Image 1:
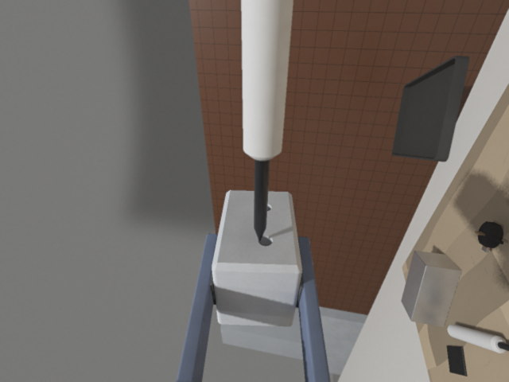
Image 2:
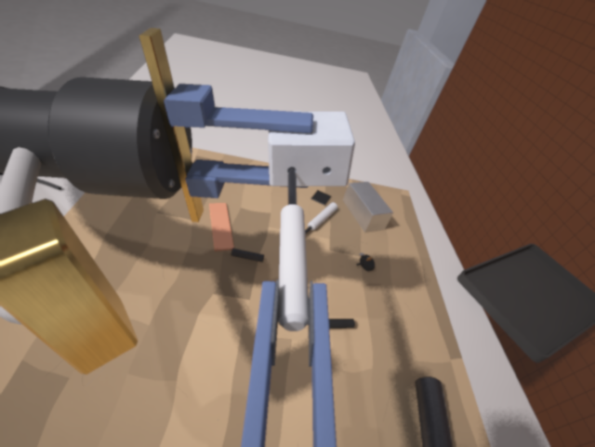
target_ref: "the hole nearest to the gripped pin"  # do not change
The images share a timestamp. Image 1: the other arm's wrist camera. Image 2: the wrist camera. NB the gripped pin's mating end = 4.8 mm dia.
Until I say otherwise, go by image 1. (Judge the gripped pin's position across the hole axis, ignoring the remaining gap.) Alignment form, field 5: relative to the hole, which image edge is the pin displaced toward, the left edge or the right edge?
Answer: Left edge
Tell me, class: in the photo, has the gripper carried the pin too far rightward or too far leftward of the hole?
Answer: It has carried it too far leftward.
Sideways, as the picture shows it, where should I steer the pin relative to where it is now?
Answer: Further right
